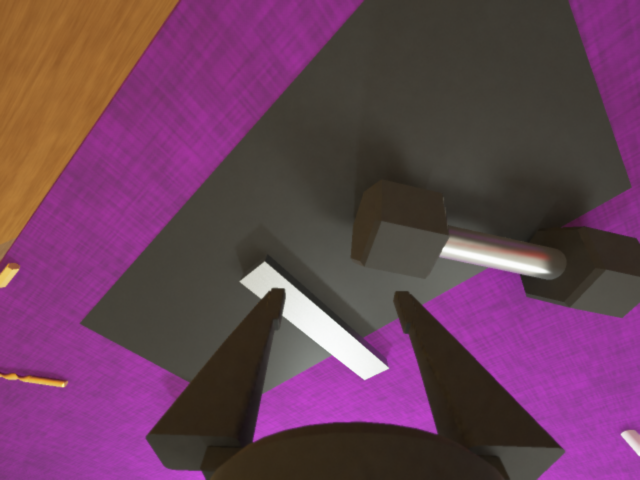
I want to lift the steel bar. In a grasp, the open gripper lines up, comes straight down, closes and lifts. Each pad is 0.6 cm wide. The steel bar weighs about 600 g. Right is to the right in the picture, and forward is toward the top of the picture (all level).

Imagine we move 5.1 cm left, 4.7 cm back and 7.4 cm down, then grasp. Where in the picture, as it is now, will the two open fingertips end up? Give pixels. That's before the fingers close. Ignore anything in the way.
[245, 278] and [311, 279]

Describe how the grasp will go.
A finger hits the steel bar on the way in.
